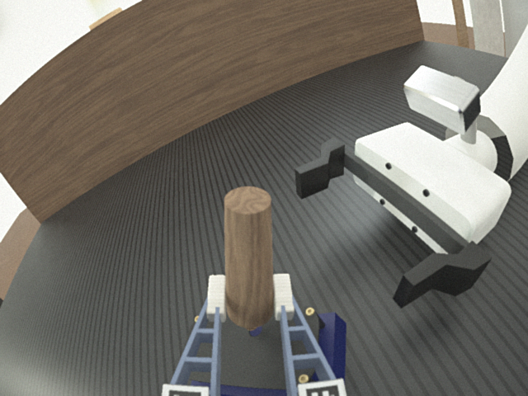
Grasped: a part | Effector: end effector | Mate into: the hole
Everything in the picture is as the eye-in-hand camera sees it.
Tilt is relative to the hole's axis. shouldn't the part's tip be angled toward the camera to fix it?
yes

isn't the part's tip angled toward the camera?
no

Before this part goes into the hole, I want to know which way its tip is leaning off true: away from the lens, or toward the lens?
Away from the lens

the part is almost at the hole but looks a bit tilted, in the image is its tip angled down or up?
its tip is angled down.

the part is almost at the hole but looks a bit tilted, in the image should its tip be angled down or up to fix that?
its tip should be angled up.

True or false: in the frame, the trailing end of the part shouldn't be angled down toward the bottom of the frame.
False
